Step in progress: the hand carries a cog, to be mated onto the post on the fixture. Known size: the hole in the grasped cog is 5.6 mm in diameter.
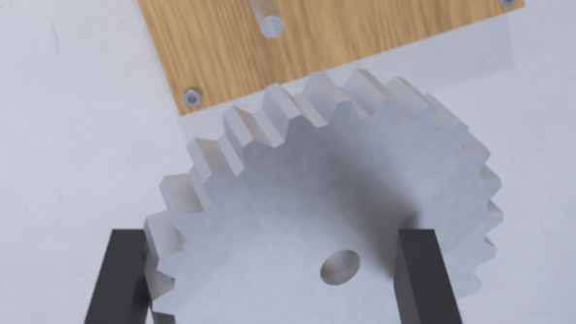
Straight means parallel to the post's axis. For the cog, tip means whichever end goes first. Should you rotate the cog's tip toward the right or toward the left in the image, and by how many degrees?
Toward the right, 9°
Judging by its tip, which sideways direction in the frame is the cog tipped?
Left
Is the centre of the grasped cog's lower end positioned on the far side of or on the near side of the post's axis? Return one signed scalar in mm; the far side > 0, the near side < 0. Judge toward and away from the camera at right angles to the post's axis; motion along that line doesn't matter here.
+1.5
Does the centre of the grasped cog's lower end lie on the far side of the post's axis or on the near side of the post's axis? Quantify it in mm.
1.5 mm to the far side
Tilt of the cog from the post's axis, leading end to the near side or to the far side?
Near side
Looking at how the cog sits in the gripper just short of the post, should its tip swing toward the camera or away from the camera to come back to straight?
Its tip should swing 5° away from the camera.
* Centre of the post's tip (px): (272, 26)
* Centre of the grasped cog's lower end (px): (315, 229)
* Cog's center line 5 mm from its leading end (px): (330, 251)
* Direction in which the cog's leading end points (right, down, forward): [-0.33, -0.40, 0.85]
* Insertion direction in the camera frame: [-0.16, -0.39, 0.91]
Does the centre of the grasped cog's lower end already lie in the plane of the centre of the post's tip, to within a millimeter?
No
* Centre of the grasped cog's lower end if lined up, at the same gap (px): (352, 204)
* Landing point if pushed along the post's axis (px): (249, 42)
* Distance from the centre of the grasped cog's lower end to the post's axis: 6.1 mm
